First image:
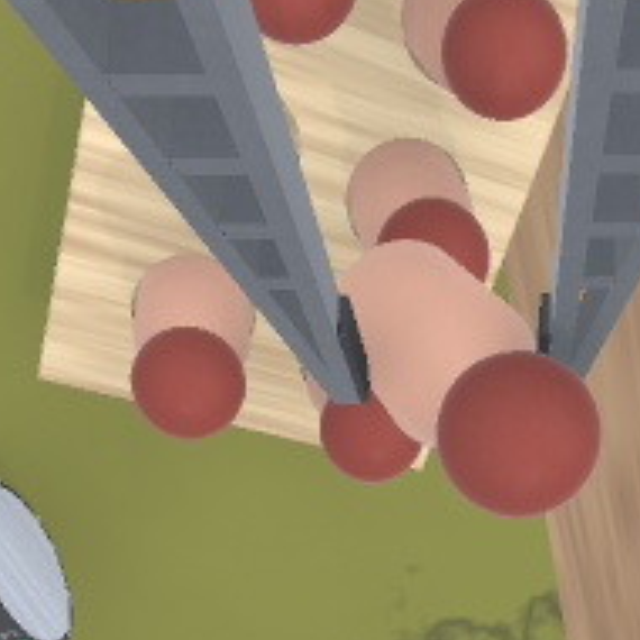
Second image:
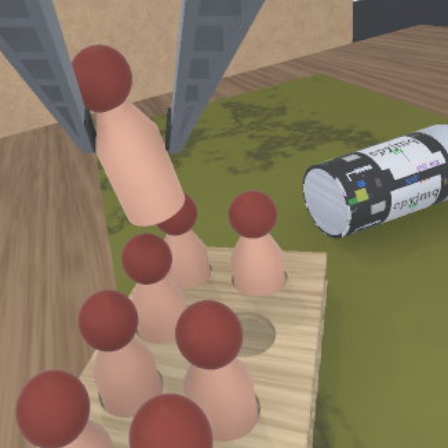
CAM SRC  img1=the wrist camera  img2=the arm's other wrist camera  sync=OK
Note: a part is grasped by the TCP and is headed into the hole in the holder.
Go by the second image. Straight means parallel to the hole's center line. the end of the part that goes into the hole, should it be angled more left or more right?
left
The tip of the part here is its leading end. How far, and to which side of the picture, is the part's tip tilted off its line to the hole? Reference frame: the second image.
9° to the right
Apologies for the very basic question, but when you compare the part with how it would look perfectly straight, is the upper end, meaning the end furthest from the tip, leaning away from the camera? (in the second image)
No
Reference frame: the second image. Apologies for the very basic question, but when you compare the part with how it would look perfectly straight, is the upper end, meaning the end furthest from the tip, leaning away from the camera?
No
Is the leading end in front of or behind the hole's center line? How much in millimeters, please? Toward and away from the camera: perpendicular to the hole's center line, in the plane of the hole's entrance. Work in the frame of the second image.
behind, 11 mm
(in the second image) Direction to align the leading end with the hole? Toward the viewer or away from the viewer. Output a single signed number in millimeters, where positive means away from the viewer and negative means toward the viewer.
-11
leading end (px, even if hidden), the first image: (401, 310)
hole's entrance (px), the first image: (235, 145)
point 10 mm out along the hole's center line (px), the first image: (235, 162)
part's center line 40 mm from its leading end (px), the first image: (521, 437)
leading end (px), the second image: (156, 208)
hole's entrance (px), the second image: (243, 333)
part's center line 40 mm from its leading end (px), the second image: (98, 76)
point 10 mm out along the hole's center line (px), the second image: (240, 308)
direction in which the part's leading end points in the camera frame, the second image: [0.37, 0.78, 0.50]
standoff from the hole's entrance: 42 mm
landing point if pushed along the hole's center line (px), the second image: (181, 318)
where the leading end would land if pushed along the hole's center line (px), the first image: (367, 209)
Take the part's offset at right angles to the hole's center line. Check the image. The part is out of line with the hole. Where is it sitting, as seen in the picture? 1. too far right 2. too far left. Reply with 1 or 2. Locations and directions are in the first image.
1
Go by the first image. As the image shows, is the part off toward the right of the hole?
Yes
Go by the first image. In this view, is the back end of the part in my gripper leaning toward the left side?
No
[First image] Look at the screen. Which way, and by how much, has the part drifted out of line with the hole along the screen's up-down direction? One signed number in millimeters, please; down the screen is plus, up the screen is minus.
+10 mm
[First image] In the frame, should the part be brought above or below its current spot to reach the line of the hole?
Above
